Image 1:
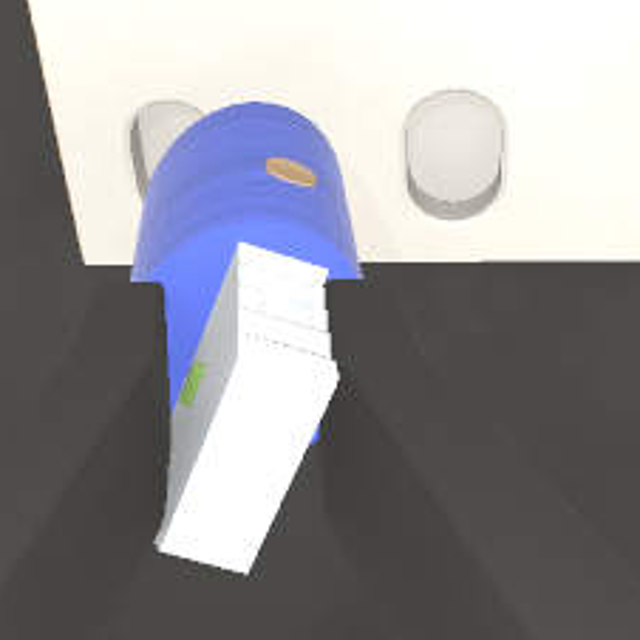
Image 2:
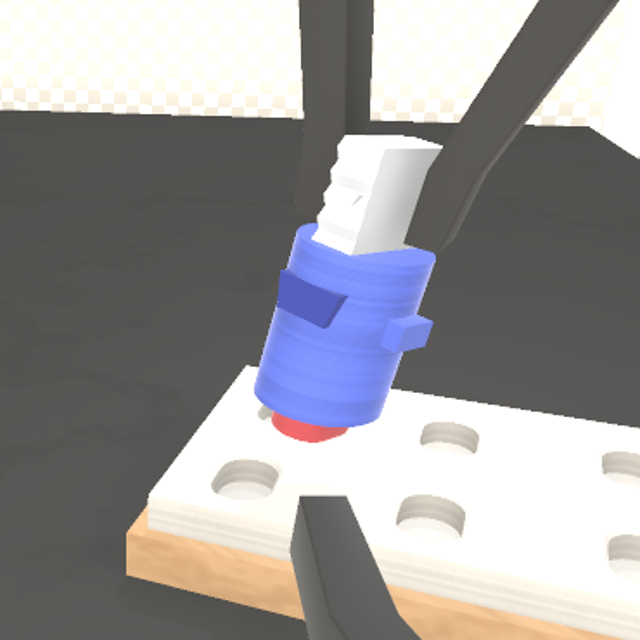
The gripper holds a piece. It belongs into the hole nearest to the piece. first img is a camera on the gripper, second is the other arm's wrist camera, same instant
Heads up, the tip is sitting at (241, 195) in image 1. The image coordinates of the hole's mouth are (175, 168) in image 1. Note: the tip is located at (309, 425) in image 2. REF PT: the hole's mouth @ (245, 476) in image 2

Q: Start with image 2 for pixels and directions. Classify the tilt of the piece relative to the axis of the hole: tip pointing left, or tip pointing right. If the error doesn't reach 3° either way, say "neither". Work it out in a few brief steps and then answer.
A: Tip at (309, 425)
50 mm back along its center line: (368, 238)
If it were straight, that would be at (329, 234)
The difference has a component of 38.9 px right
At about 4.4 px/mm, that's 38.9 / 4.4 = 8.8 mm
Its back end leans asin(8.8 / 50) = 10° that way, so its tip points left
Answer: Left

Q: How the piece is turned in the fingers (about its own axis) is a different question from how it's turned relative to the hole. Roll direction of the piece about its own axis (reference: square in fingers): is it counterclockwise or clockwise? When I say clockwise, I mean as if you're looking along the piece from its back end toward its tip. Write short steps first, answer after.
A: Across its tip, its midline runs from (287, 413) to (332, 438)
Square in the fingers, that would run from (282, 415) to (336, 436)
So it's rolled about 20° clockwise
Answer: Clockwise

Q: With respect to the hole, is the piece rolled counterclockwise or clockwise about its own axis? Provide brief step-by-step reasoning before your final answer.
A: Across its tip, its midline runs from (287, 413) to (332, 438)
Matched to the hole, that would run from (281, 416) to (337, 435)
So it's rolled about 25° clockwise
Answer: Clockwise
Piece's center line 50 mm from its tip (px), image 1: (242, 360)
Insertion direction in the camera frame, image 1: [0.17, -0.59, 0.79]
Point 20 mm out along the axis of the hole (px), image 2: (250, 409)
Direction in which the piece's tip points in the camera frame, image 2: [-0.17, 0.88, 0.44]
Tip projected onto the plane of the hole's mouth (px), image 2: (303, 482)
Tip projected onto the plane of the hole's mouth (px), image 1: (257, 149)

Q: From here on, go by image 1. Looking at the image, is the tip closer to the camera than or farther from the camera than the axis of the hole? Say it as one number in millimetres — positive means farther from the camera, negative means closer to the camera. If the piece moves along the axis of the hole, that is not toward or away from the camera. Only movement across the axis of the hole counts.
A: -9.3
